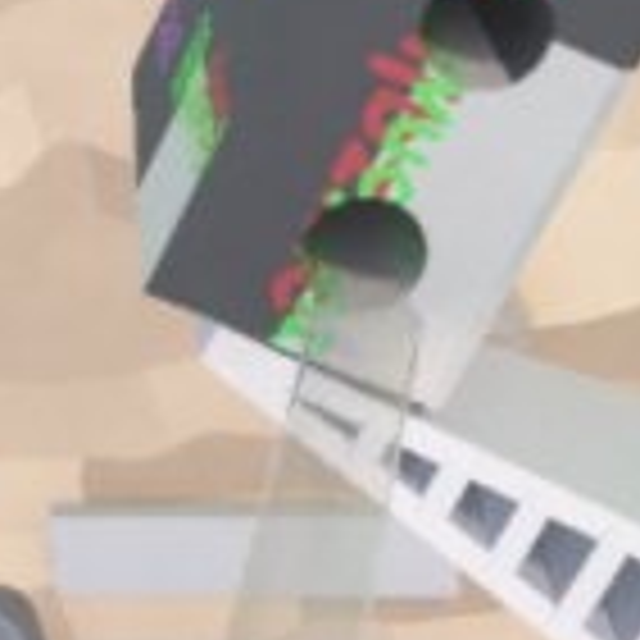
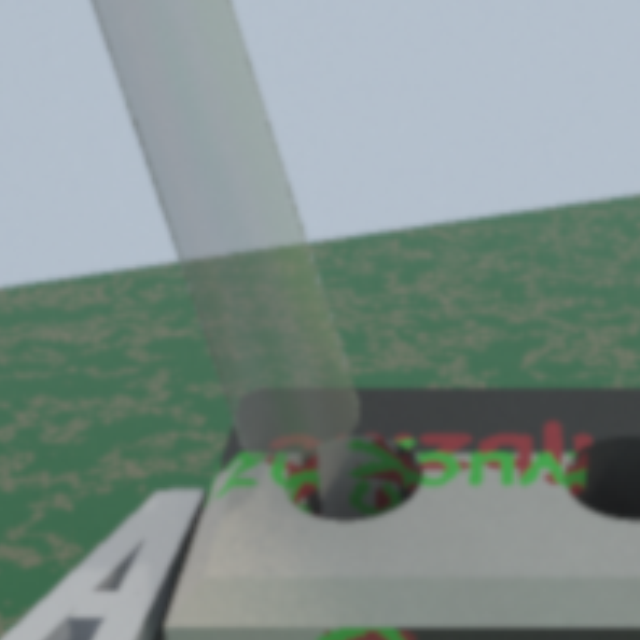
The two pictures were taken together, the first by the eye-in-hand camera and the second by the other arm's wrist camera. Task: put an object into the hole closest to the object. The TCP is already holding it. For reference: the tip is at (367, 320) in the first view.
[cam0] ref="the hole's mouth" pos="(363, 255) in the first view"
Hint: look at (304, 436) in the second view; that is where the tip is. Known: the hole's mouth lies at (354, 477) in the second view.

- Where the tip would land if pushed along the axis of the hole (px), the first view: (360, 293)
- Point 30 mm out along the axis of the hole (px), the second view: (329, 69)
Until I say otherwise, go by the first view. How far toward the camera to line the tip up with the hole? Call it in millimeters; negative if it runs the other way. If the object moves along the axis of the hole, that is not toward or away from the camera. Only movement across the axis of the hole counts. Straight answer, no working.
+3.0
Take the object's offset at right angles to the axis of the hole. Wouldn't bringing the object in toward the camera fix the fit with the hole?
Yes
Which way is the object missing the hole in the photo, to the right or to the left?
It's missing it to the left.
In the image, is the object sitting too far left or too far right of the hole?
Left
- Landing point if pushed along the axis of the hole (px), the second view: (308, 488)
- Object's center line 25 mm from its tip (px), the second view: (189, 82)
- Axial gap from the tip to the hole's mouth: 4.2 mm
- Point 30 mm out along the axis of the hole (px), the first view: (425, 475)
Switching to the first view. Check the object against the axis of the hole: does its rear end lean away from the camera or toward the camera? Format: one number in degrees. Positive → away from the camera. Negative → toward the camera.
+5
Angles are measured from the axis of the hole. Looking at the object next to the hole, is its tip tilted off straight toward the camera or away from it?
Its tip is tilted off toward the camera.
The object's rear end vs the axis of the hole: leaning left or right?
Left
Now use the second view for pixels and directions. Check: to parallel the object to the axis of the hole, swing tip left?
Yes
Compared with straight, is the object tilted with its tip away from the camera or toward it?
It's tilted with its tip toward the camera.
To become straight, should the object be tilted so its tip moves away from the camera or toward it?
It should be tilted so its tip moves away from the camera.
